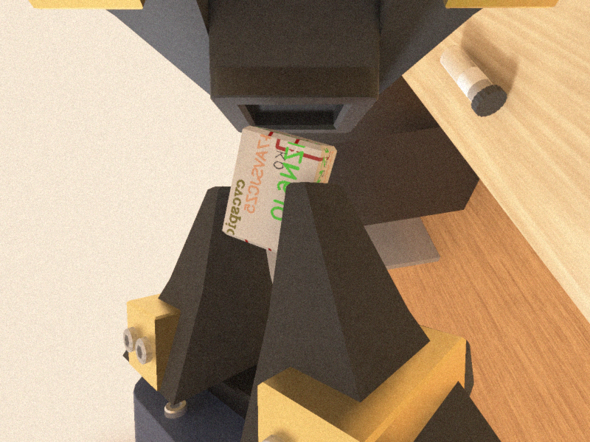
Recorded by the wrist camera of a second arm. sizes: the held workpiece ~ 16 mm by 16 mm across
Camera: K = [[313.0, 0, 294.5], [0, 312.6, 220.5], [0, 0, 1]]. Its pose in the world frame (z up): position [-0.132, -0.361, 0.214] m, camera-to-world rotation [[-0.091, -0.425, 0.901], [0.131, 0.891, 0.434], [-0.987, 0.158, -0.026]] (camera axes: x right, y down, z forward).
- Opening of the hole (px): (294, 119)
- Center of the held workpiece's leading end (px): (294, 136)
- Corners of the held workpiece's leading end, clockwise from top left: (249, 125), (275, 130), (333, 146), (319, 145)
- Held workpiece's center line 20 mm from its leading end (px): (272, 225)
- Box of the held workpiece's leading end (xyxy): [249, 125, 333, 146]
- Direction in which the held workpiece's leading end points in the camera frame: [0.25, -0.92, -0.29]
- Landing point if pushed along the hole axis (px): (294, 102)
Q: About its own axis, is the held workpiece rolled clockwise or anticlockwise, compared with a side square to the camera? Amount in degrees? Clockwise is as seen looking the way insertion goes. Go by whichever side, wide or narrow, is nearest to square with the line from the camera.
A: Anticlockwise, 17 degrees
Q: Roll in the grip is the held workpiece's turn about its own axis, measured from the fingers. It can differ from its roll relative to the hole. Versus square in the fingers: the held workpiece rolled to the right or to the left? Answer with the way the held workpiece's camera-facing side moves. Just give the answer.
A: Right
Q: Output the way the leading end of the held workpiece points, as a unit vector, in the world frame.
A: [0.11, -0.92, -0.39]
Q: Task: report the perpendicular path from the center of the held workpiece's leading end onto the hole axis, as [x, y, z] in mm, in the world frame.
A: [12.5, 4.9, -0.4]
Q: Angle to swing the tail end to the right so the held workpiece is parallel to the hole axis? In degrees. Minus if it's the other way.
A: 15
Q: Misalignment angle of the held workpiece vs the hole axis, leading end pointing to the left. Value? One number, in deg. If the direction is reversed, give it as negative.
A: -15
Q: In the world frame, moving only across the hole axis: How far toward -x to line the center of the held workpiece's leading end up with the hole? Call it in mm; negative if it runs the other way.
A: -12.5
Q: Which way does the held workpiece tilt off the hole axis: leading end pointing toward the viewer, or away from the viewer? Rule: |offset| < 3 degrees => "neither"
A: Toward
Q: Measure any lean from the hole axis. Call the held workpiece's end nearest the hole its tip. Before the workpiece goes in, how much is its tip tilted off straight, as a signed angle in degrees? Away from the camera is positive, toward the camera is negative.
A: -13°
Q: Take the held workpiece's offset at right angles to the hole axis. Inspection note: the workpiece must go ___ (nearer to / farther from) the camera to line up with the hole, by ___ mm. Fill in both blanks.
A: Farther from, 13.4 mm
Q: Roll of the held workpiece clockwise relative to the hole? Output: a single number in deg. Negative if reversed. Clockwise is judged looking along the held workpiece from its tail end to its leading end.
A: -16
